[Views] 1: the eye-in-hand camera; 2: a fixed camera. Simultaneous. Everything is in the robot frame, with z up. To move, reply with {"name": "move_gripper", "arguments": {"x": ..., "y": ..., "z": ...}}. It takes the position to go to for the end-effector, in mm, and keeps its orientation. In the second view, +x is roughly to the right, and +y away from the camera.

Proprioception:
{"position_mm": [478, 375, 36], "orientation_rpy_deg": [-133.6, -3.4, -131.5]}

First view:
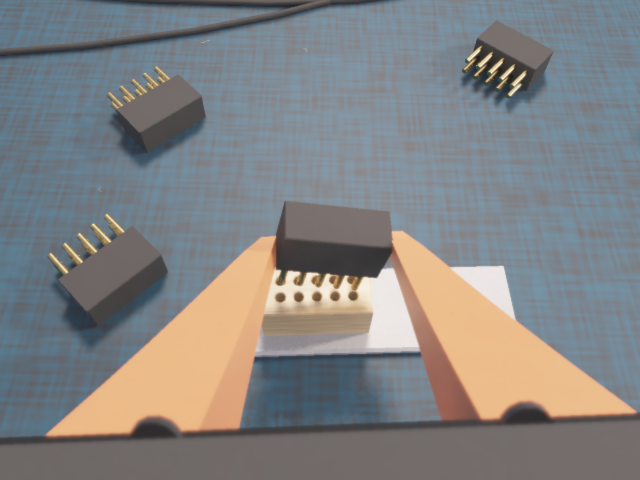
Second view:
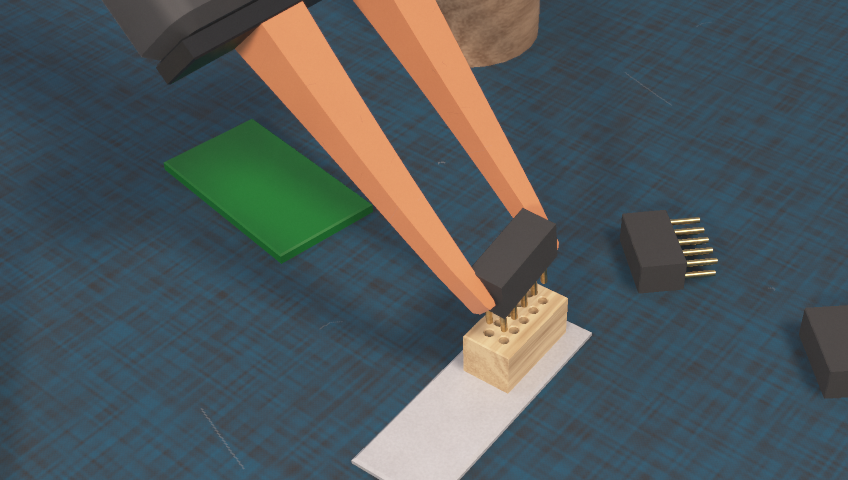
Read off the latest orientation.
[-133.6, -3.4, -131.5]

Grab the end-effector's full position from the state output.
[478, 375, 36]
